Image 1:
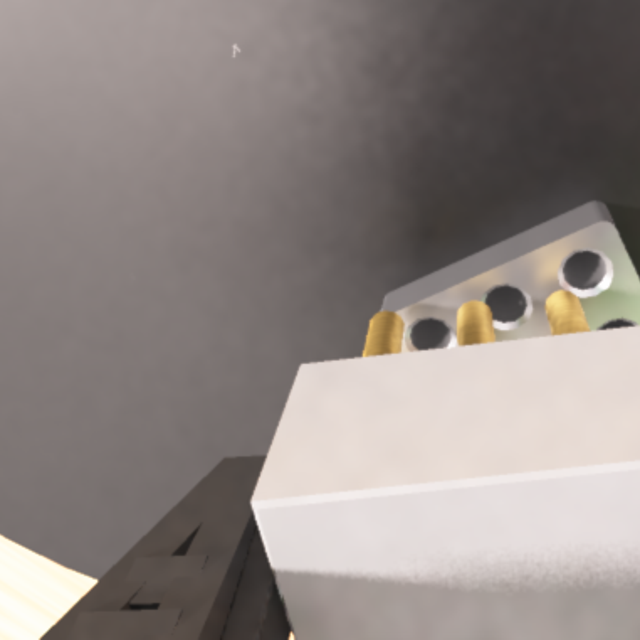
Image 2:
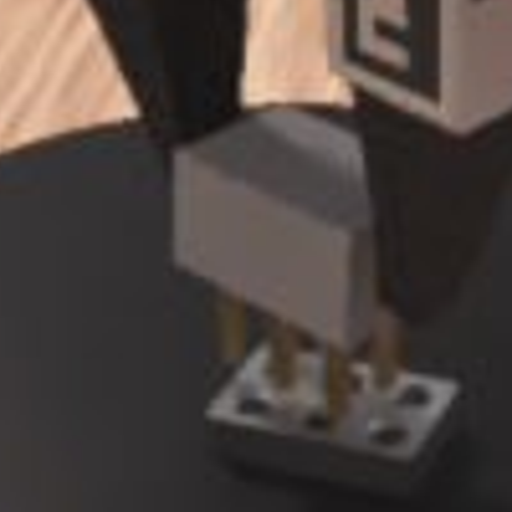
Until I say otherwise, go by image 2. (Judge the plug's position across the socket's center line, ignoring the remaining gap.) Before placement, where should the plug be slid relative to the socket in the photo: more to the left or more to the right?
It should be slid more to the right.
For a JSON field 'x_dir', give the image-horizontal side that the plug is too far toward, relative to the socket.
left
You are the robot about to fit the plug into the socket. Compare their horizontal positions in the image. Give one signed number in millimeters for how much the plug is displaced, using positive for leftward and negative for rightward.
+3 mm
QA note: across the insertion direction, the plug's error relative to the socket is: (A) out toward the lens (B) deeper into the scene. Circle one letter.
B
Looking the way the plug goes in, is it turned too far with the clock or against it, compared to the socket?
With it
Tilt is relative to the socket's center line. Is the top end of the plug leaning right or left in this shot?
Right.
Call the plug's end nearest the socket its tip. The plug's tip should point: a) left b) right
b
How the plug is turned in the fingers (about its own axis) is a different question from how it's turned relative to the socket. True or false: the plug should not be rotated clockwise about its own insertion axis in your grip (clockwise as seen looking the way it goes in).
False
